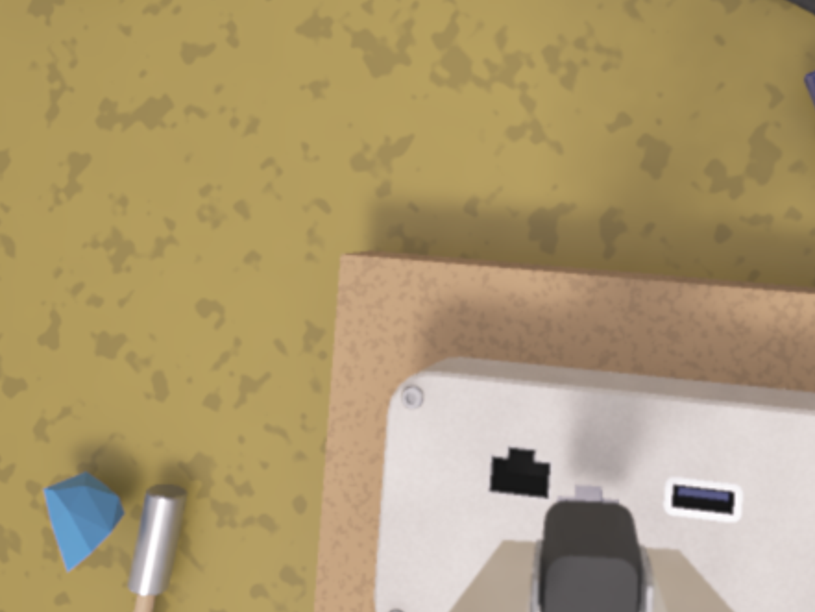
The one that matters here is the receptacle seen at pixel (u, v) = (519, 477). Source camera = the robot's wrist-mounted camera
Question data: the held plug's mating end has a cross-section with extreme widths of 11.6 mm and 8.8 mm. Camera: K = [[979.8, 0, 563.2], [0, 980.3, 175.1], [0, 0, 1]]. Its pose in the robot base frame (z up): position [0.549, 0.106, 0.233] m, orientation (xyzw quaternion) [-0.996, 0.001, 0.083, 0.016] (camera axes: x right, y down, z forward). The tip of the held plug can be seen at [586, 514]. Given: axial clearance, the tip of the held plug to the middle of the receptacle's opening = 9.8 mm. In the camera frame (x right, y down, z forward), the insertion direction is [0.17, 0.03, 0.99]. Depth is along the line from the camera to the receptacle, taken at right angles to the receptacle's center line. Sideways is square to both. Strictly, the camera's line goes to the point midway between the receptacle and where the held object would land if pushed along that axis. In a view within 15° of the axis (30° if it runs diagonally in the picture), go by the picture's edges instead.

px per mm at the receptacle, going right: 5.0
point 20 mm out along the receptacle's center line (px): [496, 507]
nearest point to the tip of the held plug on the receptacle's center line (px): [509, 491]
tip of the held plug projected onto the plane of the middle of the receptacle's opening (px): [593, 499]

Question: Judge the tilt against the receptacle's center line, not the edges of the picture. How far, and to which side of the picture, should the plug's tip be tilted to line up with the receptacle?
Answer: 8° to the right

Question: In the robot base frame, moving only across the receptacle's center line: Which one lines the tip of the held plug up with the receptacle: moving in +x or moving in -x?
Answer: -x

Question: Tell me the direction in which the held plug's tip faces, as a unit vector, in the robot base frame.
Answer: [-0.16, 0.00, -0.99]

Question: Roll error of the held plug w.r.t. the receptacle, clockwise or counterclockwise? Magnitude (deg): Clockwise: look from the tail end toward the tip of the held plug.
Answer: 1 degree counterclockwise

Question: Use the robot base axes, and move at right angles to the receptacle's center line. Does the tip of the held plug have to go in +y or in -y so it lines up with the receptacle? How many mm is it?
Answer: 3.6 mm +y

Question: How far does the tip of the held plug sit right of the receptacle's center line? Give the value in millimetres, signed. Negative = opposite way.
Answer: 14.6
